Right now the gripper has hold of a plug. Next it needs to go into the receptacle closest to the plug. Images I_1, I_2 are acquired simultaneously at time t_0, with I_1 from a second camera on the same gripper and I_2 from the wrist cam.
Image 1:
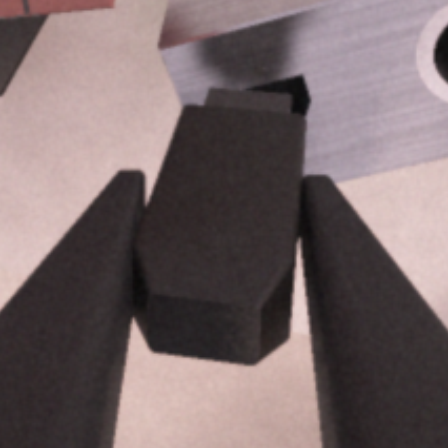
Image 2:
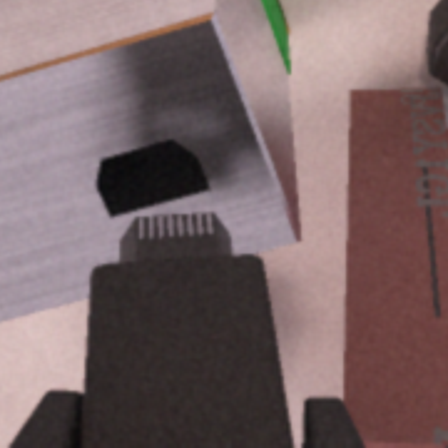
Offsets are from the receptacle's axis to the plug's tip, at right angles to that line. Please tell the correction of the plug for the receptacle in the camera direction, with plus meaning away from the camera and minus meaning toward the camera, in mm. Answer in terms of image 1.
+3 mm

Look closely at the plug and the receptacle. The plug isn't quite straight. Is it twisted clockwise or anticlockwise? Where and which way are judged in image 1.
clockwise

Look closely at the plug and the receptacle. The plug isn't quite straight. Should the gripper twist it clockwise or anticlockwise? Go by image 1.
anticlockwise

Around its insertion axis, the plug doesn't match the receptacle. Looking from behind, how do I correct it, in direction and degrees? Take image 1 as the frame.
Counter-clockwise by 19°

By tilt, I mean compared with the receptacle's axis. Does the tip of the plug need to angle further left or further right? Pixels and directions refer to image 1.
Further left

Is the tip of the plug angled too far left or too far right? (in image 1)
Too far right

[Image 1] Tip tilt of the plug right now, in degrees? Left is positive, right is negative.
-6°

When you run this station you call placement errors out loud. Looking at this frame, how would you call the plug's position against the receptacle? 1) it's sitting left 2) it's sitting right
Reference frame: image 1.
1
